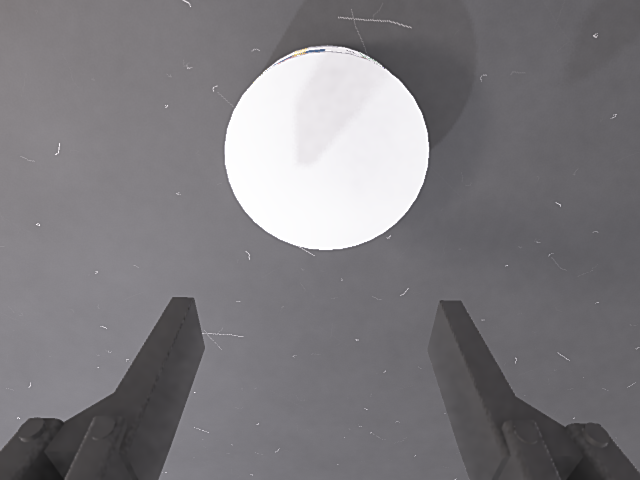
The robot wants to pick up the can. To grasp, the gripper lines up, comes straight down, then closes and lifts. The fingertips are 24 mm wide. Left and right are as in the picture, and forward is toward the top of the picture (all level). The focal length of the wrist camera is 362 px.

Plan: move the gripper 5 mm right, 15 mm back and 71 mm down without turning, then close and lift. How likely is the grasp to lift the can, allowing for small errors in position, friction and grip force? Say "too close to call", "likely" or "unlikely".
unlikely
